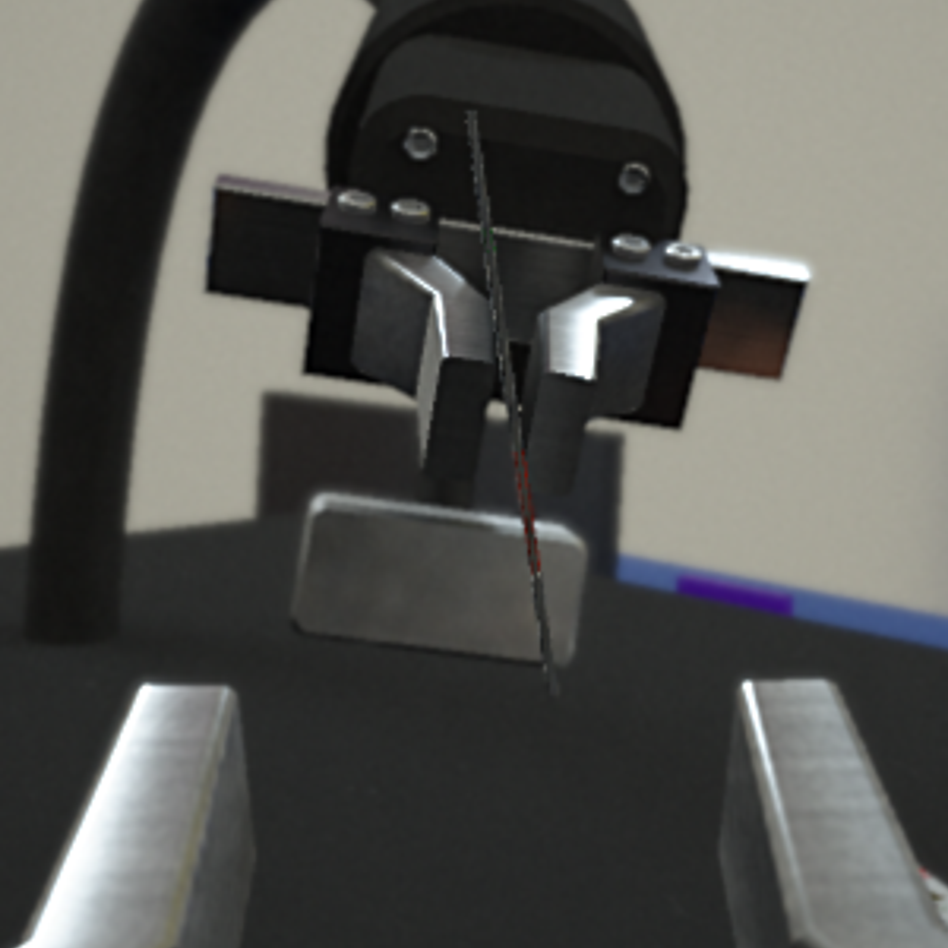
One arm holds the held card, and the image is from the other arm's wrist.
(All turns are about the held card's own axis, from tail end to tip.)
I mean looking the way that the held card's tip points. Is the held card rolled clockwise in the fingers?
yes
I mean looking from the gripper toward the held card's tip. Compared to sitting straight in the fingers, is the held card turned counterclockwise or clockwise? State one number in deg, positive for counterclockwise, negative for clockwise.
-16
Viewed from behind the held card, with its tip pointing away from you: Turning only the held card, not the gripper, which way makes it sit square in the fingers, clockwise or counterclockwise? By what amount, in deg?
counterclockwise, 16°
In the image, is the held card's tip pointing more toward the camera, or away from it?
toward
